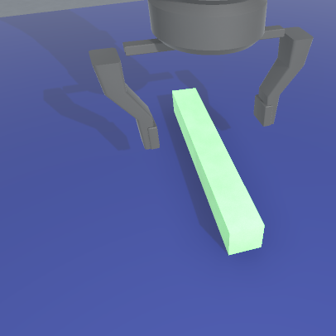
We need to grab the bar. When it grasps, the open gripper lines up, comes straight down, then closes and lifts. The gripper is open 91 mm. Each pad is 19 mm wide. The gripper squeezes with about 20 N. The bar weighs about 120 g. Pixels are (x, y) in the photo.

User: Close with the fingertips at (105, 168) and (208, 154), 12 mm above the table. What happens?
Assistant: A finger hits the bar on the way in.
